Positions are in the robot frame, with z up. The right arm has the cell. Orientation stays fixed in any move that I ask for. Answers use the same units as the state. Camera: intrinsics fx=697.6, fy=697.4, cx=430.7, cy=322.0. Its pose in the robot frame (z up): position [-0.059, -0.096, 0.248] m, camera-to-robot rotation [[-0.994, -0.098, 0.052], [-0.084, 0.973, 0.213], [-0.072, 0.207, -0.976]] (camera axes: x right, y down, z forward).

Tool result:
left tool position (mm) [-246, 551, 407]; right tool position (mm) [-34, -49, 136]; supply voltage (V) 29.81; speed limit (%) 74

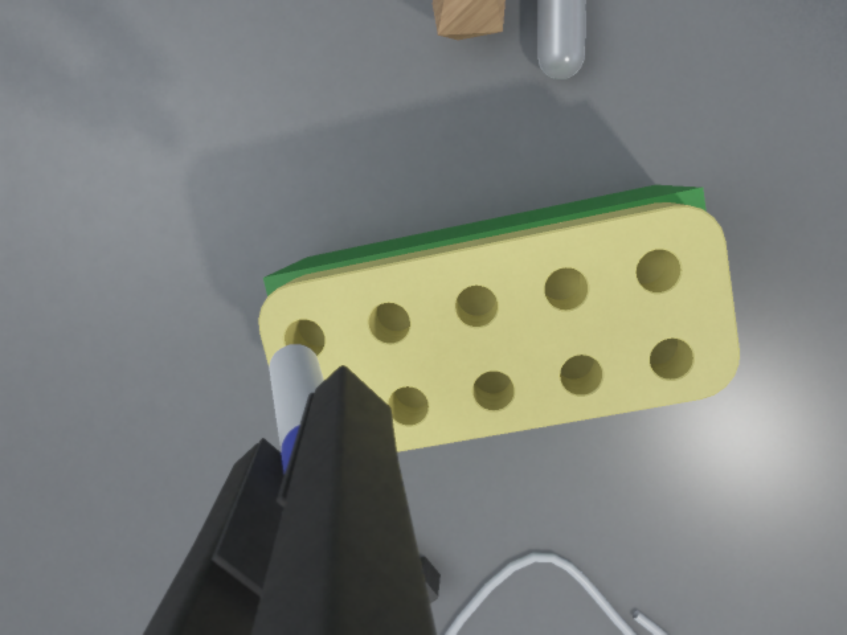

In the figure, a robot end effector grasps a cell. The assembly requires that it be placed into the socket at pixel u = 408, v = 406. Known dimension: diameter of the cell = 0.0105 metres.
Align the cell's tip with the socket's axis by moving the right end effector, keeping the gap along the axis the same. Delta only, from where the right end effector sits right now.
[-23, 18, 0]
